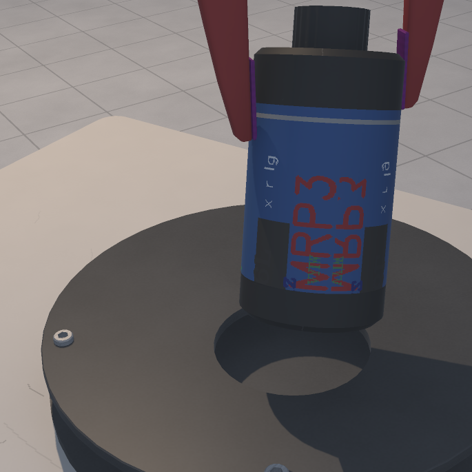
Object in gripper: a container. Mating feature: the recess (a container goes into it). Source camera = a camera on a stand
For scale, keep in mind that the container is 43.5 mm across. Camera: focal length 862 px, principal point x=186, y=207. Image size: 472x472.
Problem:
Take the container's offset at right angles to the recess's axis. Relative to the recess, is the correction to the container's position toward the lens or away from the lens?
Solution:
Away from the lens
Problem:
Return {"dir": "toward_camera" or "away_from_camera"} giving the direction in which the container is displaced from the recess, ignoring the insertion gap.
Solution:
{"dir": "toward_camera"}
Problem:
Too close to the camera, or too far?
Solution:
Too close.
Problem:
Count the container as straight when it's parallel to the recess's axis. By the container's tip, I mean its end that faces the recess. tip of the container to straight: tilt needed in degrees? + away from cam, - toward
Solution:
+21°
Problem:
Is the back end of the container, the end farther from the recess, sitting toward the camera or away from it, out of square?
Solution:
Away from it
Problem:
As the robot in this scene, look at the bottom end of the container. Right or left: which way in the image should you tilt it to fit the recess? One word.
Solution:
right
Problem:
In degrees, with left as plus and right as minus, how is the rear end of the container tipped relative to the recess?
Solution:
-4°
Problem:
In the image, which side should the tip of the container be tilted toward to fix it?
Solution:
Right
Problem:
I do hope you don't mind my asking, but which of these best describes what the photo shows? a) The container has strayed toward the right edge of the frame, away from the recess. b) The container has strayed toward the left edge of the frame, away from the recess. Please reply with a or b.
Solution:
a
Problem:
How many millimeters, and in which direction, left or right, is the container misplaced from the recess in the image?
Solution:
5.9 mm, right
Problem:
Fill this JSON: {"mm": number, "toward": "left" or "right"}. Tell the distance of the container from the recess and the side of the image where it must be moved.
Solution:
{"mm": 5.9, "toward": "left"}
